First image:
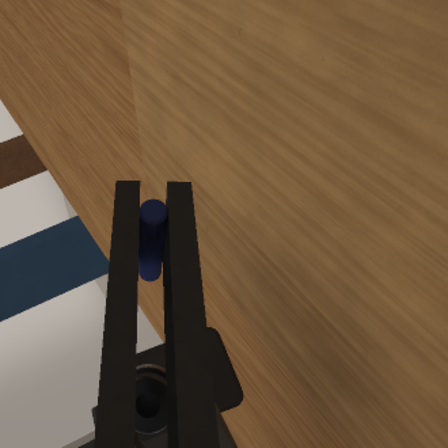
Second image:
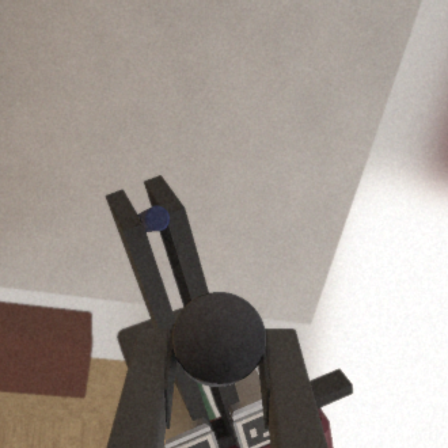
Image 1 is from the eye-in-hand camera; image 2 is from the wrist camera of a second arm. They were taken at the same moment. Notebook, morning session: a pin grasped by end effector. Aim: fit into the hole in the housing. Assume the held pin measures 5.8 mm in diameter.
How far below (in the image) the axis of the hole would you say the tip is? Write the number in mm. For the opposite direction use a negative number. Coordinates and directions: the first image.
-33.3

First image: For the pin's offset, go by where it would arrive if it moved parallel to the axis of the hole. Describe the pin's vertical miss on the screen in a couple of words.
Too far up

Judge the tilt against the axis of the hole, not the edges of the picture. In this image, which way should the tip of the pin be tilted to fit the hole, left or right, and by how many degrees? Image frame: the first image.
Right, 3 degrees

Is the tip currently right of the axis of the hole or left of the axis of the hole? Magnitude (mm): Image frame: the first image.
right, 1.0 mm

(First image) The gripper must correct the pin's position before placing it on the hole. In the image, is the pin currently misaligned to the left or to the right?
To the right

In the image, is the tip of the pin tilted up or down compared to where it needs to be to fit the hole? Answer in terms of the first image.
down

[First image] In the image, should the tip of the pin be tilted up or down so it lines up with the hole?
up
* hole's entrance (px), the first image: (147, 405)
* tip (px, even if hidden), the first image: (149, 271)
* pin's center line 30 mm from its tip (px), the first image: (153, 218)
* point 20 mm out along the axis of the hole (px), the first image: (145, 417)
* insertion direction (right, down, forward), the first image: [0.08, 0.16, 0.98]
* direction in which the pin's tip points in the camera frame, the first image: [0.03, 0.44, 0.90]
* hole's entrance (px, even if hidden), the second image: (213, 349)
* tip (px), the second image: (157, 218)
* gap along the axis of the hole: 6.2 mm
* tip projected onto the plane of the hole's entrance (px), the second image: (156, 210)
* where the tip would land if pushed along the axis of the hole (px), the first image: (150, 273)

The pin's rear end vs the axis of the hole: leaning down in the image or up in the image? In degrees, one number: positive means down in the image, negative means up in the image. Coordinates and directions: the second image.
-14

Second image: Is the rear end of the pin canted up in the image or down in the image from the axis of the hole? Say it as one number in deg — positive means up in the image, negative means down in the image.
14

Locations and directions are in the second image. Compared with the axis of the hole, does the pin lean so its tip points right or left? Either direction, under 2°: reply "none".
right

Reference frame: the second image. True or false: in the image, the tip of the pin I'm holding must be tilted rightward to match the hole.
False
